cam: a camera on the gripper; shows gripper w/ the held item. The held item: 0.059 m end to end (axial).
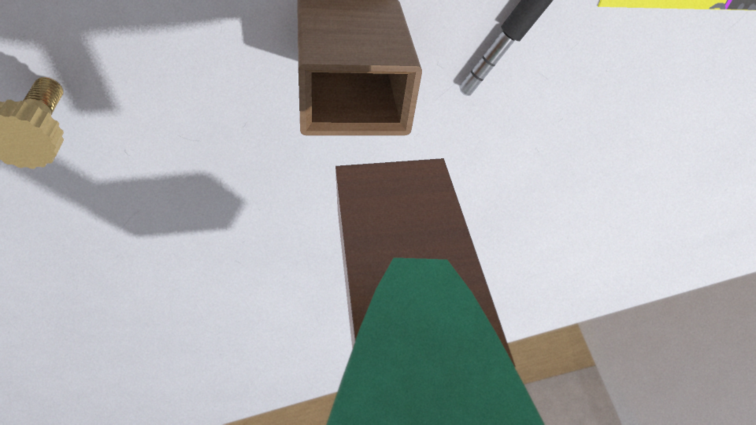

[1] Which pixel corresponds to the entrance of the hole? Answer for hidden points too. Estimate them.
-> (358, 102)
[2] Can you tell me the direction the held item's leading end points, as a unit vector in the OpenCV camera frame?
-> [-0.13, -0.73, 0.67]
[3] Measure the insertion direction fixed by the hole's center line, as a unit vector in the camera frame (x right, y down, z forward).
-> [-0.11, -0.74, 0.66]
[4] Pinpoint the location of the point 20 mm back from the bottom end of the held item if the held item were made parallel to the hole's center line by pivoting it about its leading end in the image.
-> (399, 241)
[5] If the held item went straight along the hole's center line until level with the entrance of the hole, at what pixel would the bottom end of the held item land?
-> (373, 104)
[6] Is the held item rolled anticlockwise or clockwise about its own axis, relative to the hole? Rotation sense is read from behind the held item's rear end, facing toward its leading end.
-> anticlockwise
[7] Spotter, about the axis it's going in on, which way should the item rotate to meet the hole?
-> Clockwise
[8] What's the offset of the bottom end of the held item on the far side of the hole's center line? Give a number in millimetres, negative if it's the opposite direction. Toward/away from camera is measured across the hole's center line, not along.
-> 2
